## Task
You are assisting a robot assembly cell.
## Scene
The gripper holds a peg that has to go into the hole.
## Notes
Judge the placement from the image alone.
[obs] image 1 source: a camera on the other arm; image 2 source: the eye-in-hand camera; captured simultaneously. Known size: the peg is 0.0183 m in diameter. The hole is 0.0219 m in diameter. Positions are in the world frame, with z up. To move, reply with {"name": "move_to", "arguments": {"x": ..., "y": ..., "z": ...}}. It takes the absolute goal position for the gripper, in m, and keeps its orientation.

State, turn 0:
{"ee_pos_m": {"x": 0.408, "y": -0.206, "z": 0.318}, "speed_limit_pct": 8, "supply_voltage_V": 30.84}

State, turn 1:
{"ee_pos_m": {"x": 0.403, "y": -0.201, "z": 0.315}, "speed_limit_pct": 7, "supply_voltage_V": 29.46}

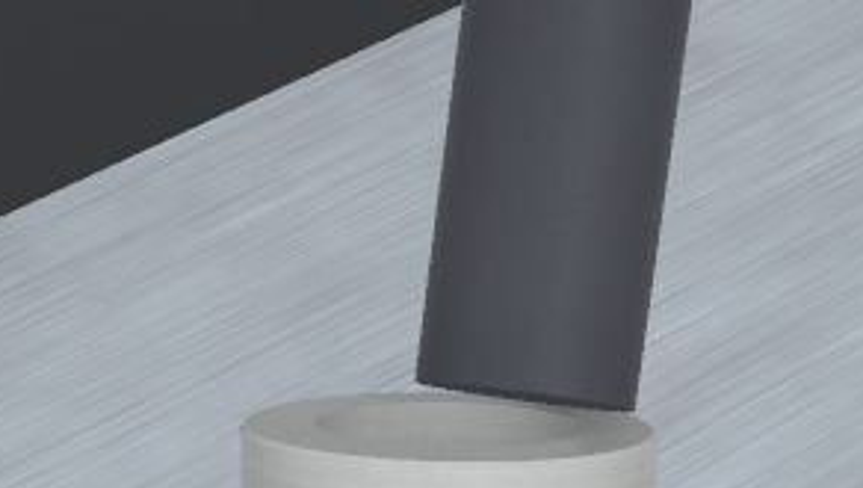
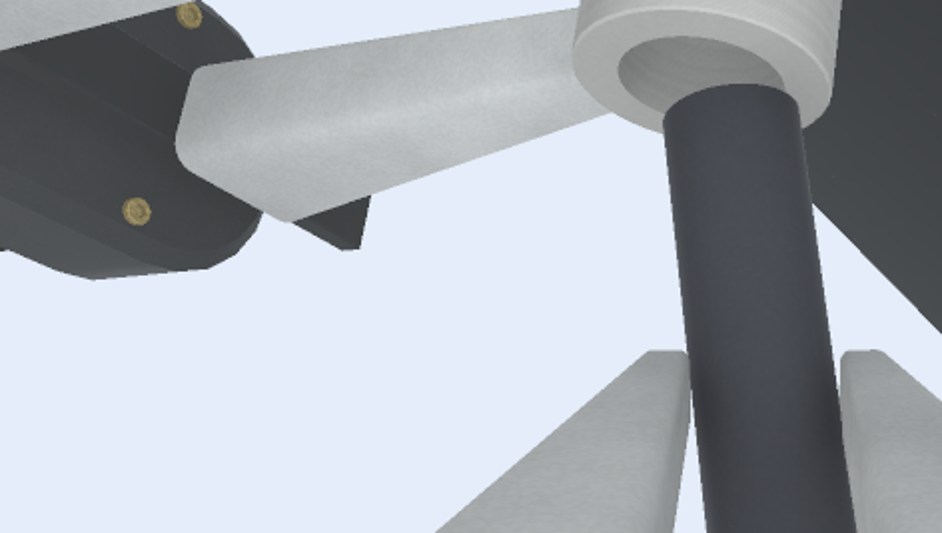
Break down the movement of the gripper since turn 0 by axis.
{"x": -0.005, "y": 0.005, "z": -0.003}
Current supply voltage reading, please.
29.46 V
